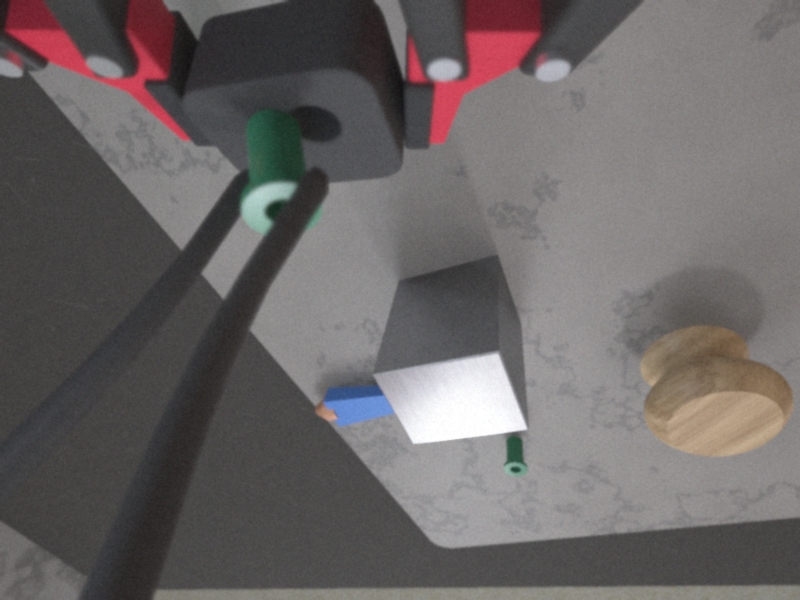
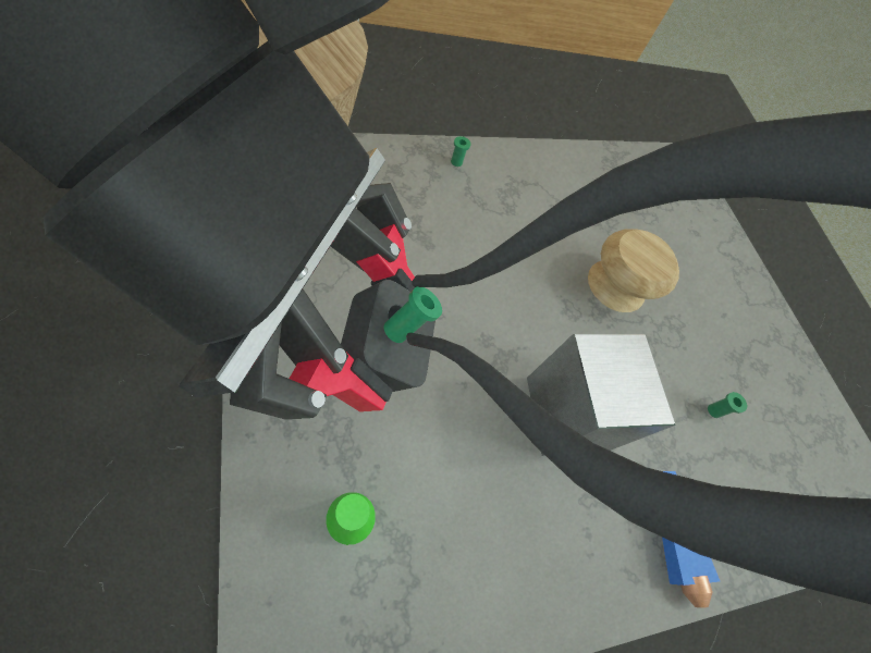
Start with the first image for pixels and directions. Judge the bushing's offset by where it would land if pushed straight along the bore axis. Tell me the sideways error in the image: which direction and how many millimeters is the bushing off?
Left, 6.5 mm
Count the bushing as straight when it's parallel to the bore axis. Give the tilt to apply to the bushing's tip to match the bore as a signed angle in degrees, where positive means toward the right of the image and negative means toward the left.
+12°
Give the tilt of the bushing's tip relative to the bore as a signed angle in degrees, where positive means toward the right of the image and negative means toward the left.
-12°
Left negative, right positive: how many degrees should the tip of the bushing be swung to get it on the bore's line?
12°
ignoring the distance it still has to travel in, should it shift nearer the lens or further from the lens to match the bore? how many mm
nearer the lens, 2.2 mm
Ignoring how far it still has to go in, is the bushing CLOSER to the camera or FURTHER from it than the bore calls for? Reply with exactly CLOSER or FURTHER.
FURTHER
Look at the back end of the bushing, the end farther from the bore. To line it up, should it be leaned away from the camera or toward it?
Away
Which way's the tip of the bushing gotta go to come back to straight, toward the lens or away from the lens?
Toward
